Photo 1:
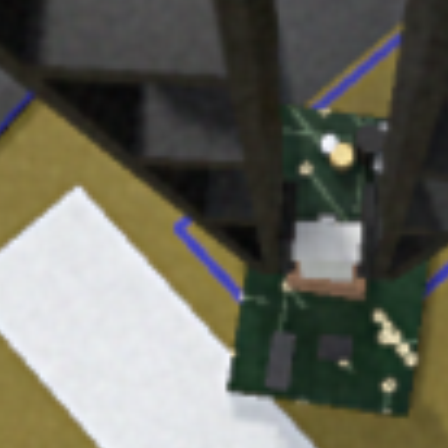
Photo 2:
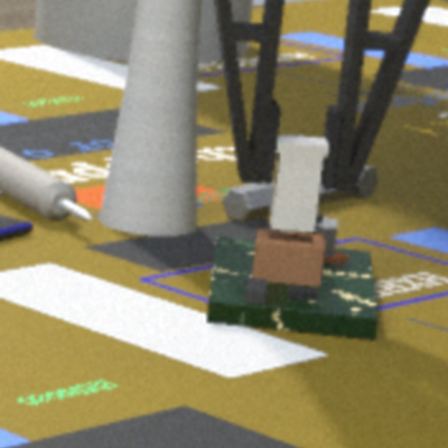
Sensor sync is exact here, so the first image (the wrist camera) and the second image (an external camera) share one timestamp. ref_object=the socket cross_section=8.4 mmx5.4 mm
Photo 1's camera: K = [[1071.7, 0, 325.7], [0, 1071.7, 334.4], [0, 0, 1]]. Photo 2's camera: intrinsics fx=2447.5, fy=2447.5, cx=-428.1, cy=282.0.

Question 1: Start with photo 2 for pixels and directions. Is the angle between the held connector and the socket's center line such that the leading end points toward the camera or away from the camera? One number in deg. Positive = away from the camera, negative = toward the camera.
3
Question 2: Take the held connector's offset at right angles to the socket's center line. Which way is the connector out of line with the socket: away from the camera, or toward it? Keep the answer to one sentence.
It is out of line toward the camera.
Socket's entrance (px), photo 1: (330, 254)
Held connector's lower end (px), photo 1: (328, 264)
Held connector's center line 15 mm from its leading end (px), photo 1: (327, 245)
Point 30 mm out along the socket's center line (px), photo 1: (332, 198)
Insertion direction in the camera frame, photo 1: [-0.01, 0.18, 0.98]
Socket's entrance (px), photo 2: (290, 237)
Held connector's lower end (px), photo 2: (291, 228)
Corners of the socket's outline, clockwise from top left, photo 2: (268, 232), (312, 236), (312, 242), (268, 238)
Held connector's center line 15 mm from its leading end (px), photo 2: (300, 154)
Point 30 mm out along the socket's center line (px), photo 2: (307, 88)
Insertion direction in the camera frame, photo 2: [-0.03, 0.96, 0.27]
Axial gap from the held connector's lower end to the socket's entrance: 2.4 mm
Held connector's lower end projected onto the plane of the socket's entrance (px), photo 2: (290, 240)
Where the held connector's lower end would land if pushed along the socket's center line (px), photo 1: (327, 267)
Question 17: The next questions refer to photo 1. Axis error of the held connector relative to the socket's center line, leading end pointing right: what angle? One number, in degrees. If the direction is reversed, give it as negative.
1
